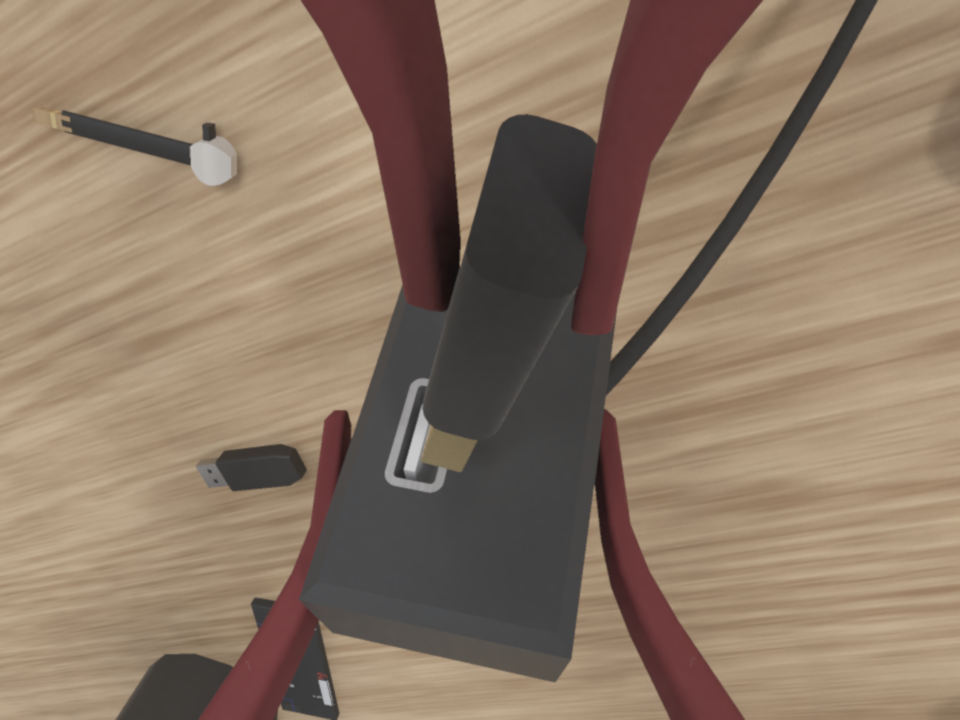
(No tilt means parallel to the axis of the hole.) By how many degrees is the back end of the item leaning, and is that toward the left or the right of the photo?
10°, toward the right.
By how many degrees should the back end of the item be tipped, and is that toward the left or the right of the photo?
10°, toward the left.
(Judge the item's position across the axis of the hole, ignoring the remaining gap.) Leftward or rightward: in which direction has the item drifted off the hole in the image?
Rightward
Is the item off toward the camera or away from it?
toward
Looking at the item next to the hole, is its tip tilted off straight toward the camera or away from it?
Its tip is tilted off away from the camera.
